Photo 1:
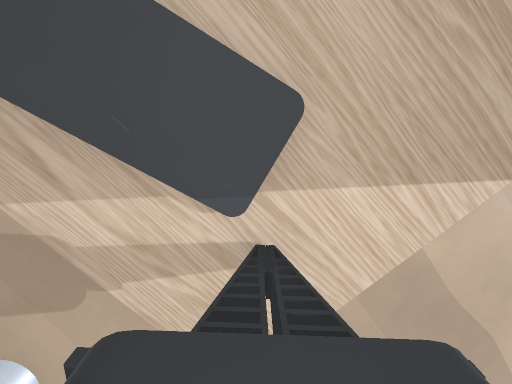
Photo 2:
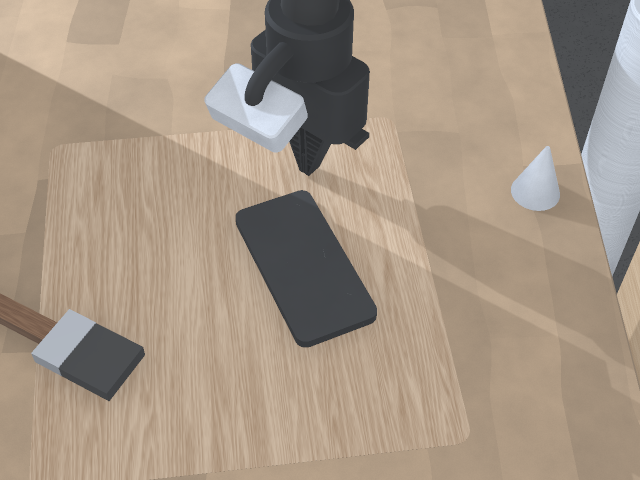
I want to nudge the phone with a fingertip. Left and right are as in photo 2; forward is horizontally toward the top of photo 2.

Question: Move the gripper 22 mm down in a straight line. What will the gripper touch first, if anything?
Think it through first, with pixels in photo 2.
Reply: Path of the gripper's tip: (309, 168) to (309, 184)
Height above the table: 5 mm to -17 mm
After 6 mm, a finger hits the table at (304, 176).
Answer: The table
